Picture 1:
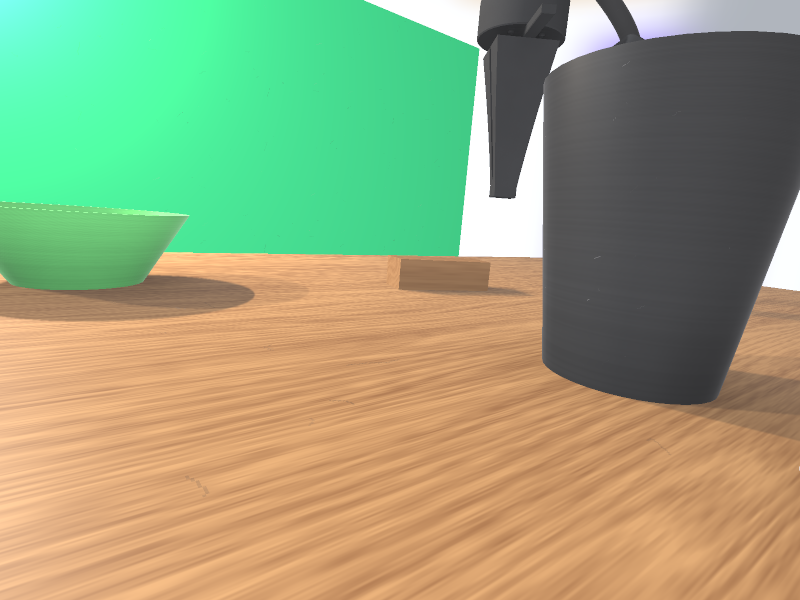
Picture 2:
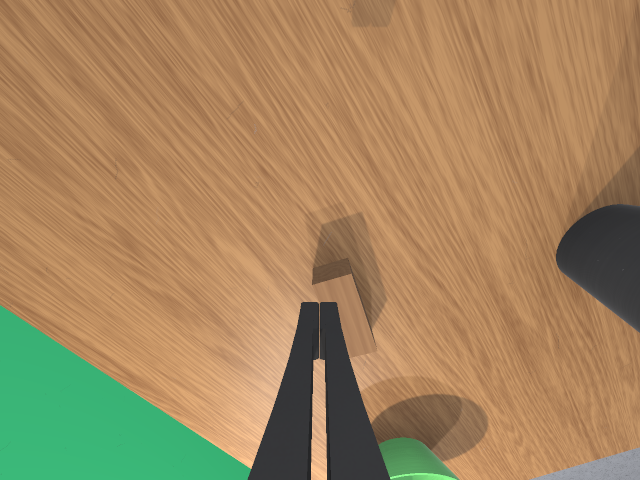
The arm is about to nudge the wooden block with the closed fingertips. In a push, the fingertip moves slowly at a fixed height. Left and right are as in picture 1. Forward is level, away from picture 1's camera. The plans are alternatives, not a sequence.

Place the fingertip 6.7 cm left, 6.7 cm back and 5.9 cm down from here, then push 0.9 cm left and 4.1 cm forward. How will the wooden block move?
It slides, and turns clockwise by about 35° (seen from above).

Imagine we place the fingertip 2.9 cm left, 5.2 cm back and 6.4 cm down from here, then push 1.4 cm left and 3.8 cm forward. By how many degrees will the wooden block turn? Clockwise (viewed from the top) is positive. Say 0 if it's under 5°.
-31

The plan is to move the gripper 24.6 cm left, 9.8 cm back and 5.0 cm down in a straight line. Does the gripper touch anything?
Yes.

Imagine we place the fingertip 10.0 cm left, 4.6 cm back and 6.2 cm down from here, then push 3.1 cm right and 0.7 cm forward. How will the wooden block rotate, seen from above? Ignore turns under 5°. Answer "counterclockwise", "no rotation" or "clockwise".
counterclockwise

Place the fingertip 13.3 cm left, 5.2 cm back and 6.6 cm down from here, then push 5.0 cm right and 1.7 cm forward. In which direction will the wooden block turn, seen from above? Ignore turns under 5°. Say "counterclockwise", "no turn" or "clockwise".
no turn

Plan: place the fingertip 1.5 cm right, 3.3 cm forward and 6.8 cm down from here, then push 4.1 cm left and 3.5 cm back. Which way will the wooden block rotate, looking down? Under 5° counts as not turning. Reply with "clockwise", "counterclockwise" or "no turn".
no turn
